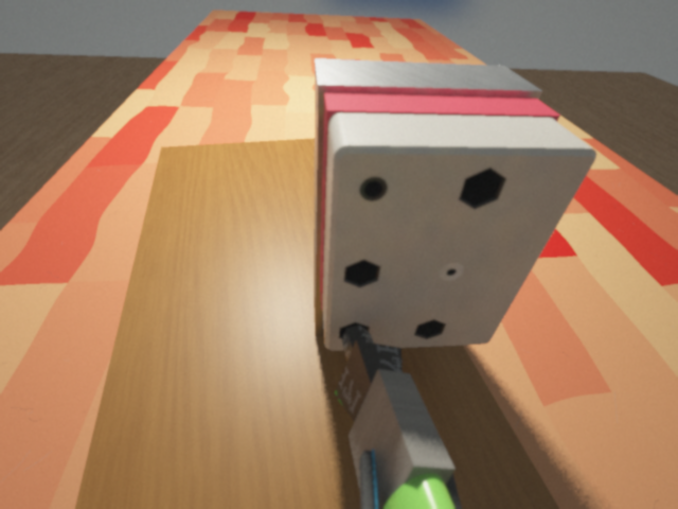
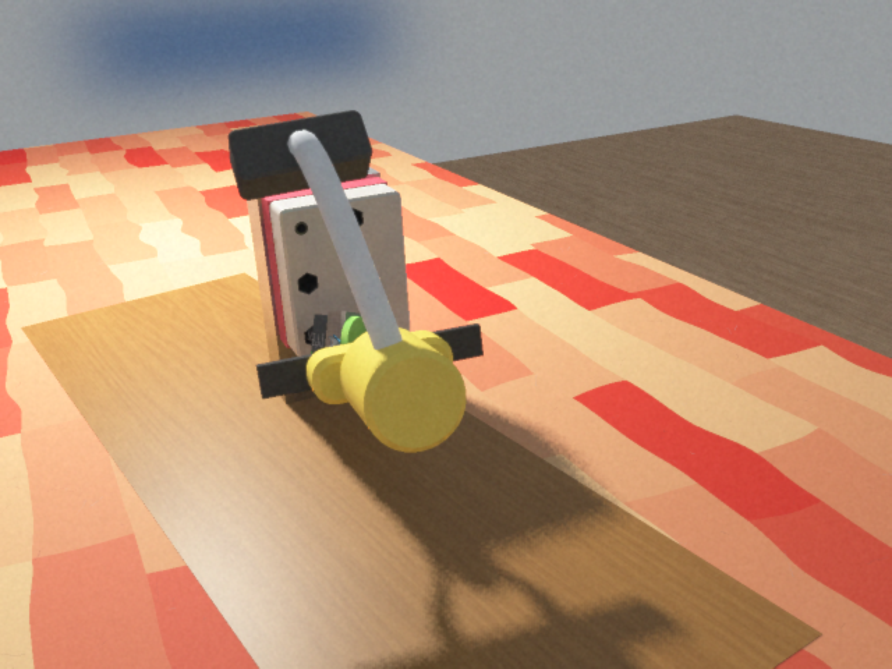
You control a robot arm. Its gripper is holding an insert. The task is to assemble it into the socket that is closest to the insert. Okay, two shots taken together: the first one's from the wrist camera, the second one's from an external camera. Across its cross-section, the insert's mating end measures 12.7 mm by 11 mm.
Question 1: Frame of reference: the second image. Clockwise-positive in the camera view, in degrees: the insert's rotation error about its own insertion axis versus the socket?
18°

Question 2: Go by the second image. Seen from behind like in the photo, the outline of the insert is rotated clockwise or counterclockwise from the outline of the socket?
clockwise

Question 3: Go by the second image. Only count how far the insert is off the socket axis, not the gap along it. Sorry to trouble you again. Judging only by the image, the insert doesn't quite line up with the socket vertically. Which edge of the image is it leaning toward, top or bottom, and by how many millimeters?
Top, 2 mm

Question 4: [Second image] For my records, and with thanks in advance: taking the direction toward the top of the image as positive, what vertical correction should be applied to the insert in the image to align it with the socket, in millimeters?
-2 mm

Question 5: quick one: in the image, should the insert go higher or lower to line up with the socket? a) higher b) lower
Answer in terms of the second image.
b

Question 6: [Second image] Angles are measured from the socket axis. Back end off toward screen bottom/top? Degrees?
Toward screen top, 18°

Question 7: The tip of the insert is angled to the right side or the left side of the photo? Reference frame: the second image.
It is angled to the left side.

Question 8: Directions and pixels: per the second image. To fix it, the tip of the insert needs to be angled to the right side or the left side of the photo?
It needs to be angled to the right side.
